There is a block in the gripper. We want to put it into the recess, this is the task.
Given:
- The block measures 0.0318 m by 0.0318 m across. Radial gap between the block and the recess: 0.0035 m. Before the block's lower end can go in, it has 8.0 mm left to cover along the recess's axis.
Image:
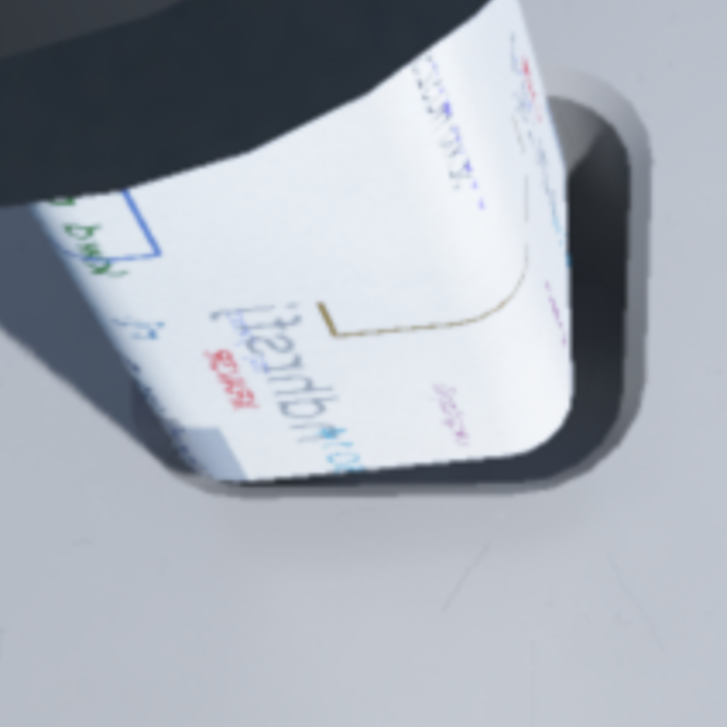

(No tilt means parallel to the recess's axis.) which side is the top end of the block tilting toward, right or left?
left
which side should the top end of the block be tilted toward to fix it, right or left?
right
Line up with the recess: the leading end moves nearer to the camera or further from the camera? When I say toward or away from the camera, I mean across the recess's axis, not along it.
further
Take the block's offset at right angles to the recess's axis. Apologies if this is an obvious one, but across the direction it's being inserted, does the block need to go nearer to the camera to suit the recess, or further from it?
further
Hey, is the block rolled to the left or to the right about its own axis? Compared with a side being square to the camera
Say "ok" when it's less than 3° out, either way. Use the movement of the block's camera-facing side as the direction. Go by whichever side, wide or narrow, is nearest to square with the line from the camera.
left
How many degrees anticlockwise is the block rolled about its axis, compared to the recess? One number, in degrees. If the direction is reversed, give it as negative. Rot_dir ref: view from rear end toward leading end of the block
4
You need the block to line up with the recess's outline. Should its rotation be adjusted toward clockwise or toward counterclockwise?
It should be adjusted toward clockwise.
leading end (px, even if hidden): (375,297)
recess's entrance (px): (398,271)
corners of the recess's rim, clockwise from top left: (193,86), (632,80), (618,471), (143,478)
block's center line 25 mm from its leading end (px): (304,133)
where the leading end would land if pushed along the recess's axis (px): (389,345)
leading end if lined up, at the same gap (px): (383,222)
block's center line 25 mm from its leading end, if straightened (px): (322,127)
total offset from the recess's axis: 7.2 mm
